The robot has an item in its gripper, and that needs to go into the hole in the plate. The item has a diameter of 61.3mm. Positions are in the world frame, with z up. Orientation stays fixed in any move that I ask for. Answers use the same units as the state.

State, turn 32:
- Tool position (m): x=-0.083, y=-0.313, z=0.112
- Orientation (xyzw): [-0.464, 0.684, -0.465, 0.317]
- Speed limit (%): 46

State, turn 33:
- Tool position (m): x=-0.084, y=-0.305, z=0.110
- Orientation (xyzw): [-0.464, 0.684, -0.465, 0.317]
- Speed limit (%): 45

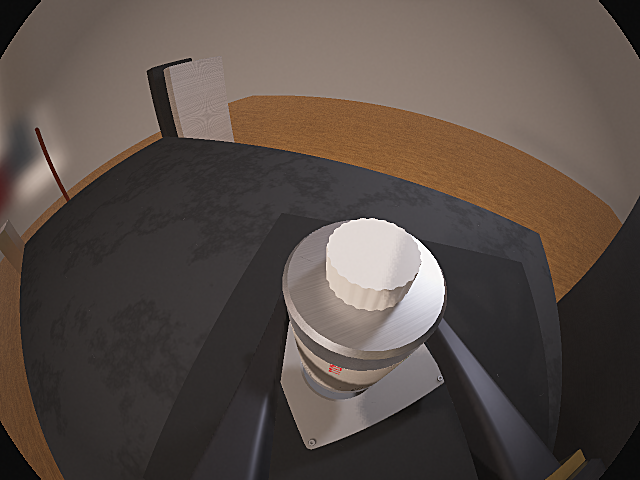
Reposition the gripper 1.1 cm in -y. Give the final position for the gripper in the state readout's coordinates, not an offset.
x=-0.084, y=-0.316, z=0.110
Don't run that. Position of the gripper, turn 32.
x=-0.083, y=-0.313, z=0.112
